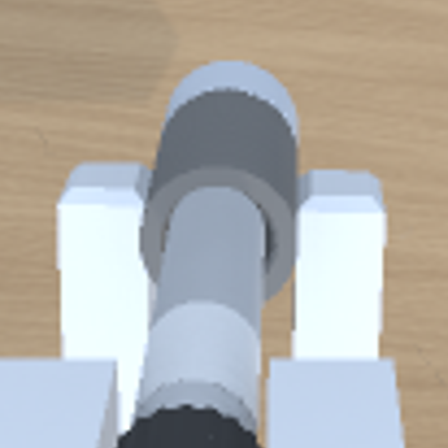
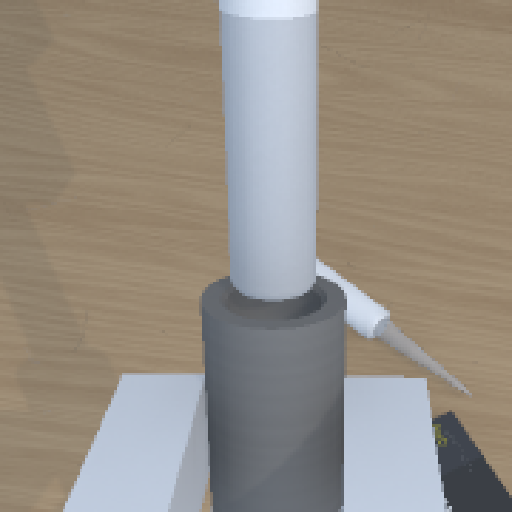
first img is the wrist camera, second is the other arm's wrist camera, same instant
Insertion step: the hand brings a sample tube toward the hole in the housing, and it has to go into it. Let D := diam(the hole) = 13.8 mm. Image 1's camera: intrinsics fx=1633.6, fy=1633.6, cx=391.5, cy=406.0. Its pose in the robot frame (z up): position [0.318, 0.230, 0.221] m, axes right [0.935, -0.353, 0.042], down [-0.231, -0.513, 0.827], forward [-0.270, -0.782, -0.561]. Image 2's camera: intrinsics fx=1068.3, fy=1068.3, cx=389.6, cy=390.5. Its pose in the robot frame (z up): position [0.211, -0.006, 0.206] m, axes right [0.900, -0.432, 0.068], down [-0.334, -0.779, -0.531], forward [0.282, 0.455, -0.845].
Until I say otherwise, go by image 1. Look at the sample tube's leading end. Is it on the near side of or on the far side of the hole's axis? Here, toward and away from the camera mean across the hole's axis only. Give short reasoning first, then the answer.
Image 1: tip at (217, 228), hole at (219, 242)
Image 2: tip at (273, 284), hole at (273, 297)
Let g be the gap along the axis, d the offset away from image 1's camera, and s the offset to the right in image 1
s ≈ -0.4 mm
In image 1 it looks -1.8 mm out along the axis: 0.37 g + 0.93 d = -1.8
In image 2 it looks 1.9 mm out along the axis: 0.91 g - 0.41 d - 0.07 s = 1.9
Solving: g = 1.0 mm, d = -2.3 mm
=> near side
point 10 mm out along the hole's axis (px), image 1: (215, 272)
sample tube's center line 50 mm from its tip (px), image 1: (197, 404)
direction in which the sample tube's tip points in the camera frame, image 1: [-0.05, -0.46, 0.89]
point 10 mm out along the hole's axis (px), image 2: (272, 231)
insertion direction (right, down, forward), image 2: [-0.04, 0.87, 0.49]
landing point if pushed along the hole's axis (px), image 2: (273, 290)
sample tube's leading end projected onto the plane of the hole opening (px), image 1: (217, 225)
